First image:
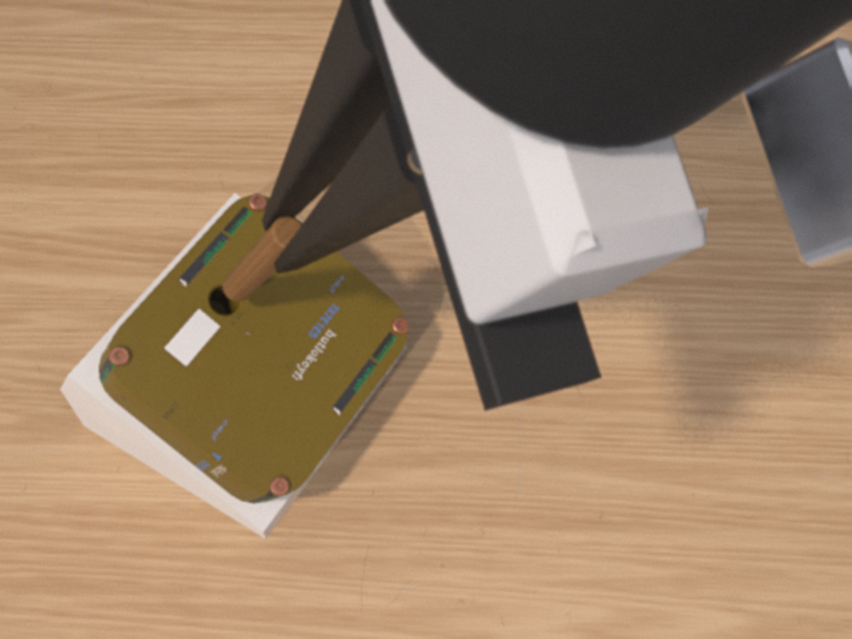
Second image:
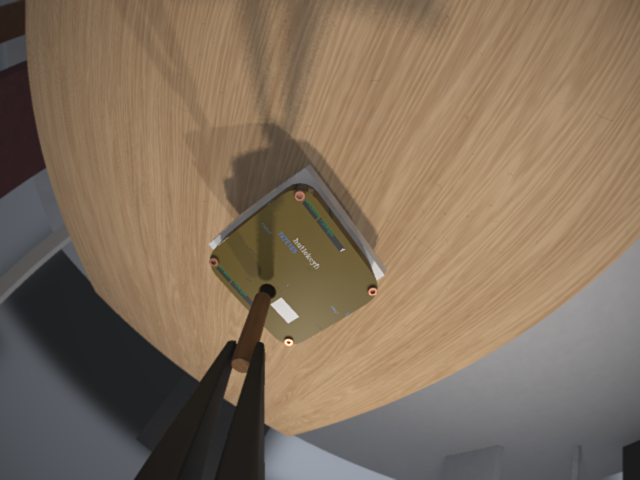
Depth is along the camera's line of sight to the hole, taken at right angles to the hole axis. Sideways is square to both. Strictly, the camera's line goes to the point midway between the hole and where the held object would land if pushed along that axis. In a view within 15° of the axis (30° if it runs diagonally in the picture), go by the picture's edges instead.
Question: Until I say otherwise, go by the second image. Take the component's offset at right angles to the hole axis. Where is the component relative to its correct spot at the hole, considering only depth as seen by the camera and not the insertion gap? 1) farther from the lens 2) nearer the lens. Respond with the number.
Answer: 2
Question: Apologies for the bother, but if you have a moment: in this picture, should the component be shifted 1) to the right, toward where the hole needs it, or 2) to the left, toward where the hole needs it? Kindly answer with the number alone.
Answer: 1
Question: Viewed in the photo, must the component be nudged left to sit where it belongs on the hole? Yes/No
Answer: No
